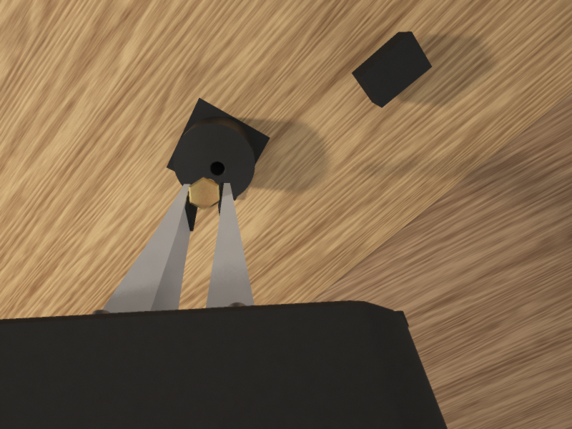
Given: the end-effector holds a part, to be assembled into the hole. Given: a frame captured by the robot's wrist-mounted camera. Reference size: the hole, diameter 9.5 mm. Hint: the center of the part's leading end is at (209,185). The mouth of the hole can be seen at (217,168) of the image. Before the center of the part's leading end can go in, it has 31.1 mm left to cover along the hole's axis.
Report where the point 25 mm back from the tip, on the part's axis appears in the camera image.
(207,188)
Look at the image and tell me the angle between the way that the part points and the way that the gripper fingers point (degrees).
31.6
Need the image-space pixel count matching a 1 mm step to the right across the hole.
1.5
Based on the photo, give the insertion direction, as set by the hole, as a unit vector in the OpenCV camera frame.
[-0.12, -0.39, 0.91]
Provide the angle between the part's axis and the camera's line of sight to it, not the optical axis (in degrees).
4.5
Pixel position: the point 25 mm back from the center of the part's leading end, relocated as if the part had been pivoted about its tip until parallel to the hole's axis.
(204,200)
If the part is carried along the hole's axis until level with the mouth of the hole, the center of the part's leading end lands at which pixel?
(213,170)
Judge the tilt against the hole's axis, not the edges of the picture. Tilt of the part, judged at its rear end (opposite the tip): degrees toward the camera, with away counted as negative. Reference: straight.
14.5°
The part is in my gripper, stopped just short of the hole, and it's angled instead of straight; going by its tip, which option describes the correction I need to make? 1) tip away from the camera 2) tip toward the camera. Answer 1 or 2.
2
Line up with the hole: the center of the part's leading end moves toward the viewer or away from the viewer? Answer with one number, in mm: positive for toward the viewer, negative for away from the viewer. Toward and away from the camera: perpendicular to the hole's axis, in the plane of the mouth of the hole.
2.1
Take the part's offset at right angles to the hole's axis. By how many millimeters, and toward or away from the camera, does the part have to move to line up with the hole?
2.1 mm toward the camera.
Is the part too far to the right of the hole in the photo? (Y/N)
N
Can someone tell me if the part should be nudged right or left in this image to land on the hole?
It should be nudged right.
